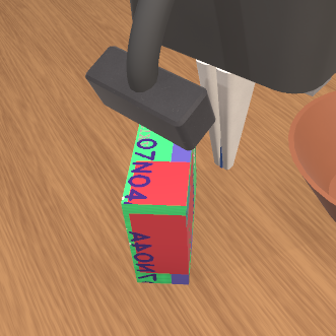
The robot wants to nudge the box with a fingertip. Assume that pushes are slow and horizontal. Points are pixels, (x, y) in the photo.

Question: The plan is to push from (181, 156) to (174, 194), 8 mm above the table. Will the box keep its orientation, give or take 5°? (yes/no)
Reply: yes
